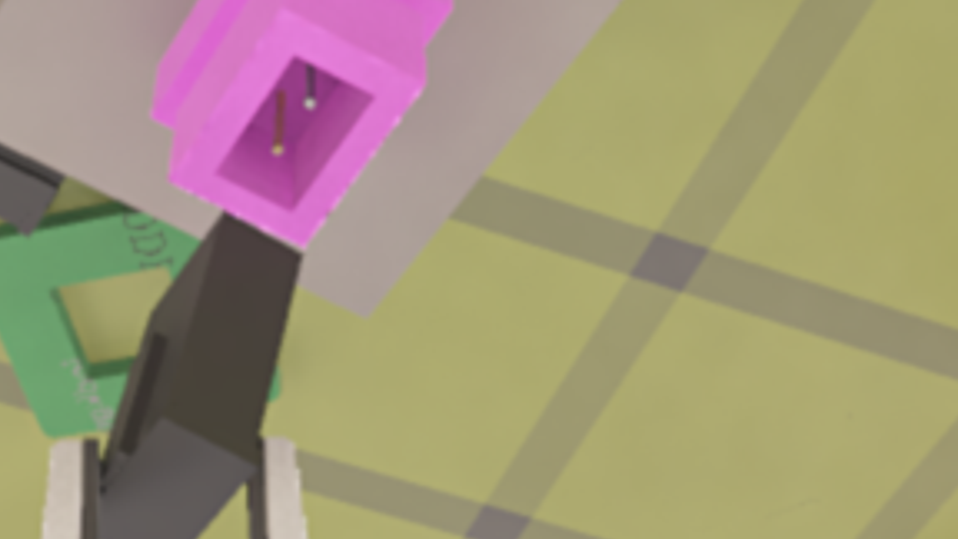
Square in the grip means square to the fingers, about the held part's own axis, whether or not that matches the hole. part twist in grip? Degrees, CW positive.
+28°
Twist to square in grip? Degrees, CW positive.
-28°
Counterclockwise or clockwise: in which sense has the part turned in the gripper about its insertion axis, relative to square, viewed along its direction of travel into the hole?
Clockwise
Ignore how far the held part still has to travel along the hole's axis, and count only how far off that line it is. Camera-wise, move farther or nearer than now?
Nearer
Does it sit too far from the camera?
Yes.
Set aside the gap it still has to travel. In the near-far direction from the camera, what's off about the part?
It's too far from the camera.
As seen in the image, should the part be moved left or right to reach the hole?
Right
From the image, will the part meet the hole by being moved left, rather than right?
No
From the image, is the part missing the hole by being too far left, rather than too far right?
Yes
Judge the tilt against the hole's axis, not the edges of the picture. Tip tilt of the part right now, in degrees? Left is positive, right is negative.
-7°
